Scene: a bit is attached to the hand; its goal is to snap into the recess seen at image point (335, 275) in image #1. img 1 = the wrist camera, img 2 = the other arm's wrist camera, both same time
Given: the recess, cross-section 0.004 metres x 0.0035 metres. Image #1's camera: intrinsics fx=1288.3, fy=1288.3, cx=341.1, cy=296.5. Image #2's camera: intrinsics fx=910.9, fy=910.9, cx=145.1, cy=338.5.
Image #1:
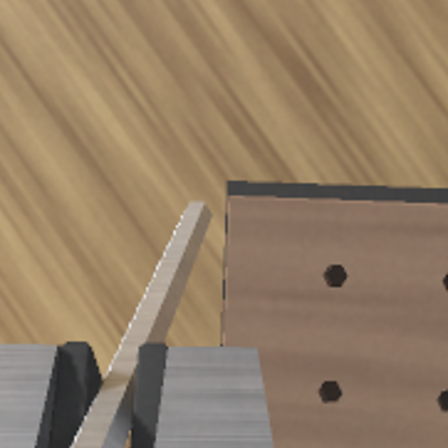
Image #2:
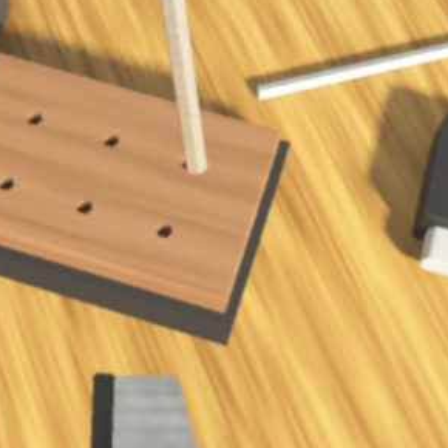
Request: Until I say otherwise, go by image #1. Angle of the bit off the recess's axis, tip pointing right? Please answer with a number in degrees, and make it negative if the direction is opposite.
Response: -13

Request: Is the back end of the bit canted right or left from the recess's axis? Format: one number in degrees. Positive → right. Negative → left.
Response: +13

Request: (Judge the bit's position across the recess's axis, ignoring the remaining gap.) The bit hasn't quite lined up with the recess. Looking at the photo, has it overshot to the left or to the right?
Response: It has overshot to the left.

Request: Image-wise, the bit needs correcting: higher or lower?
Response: Lower

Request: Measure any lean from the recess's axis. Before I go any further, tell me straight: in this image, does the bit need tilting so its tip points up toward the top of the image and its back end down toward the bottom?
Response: No

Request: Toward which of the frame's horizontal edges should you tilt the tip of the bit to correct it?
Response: Toward the bottom edge

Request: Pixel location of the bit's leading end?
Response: [197, 214]

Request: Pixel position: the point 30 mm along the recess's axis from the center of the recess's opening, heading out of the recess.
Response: [282, 282]

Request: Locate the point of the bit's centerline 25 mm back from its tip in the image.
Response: [174, 267]

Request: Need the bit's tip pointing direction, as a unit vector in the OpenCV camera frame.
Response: [-0.01, -0.28, 0.96]

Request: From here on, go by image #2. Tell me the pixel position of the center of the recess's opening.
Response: [164, 230]

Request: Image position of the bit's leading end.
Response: [196, 168]

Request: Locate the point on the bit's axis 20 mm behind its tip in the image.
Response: [182, 71]

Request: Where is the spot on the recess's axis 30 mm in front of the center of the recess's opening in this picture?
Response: [168, 157]

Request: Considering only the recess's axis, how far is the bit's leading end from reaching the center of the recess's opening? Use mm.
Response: 43.2 mm

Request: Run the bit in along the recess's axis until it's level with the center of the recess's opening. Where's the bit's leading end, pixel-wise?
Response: [184, 272]

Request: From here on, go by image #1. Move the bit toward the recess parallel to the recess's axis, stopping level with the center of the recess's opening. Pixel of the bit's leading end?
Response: [291, 219]
